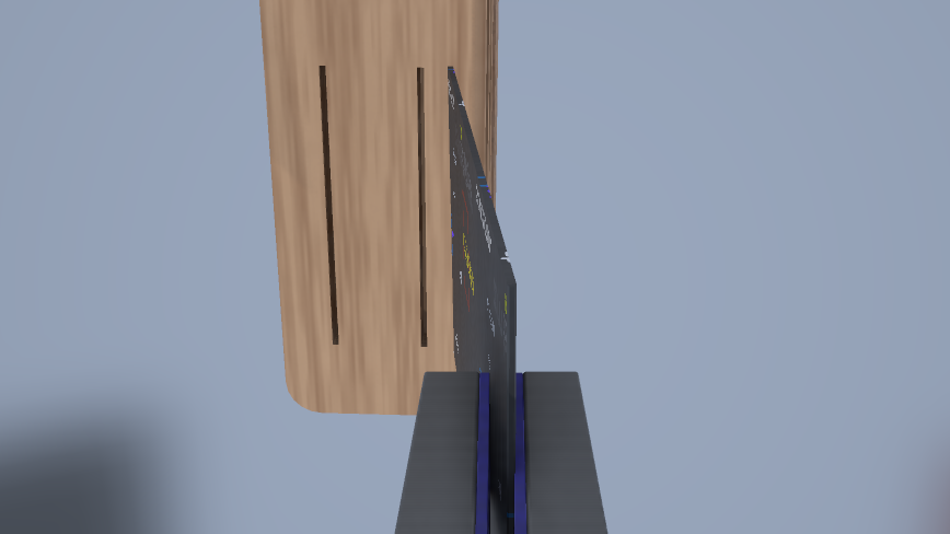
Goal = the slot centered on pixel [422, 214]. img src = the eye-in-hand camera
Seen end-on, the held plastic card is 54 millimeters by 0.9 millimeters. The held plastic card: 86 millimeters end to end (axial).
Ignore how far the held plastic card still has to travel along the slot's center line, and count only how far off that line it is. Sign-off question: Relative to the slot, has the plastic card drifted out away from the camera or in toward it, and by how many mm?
In toward the camera, 4 mm

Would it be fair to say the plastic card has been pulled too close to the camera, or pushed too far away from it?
pulled

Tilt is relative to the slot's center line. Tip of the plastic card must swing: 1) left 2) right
2

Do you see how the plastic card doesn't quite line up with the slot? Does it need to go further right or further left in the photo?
It needs to go further left.

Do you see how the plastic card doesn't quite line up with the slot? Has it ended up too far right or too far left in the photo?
It's ended up too far right.
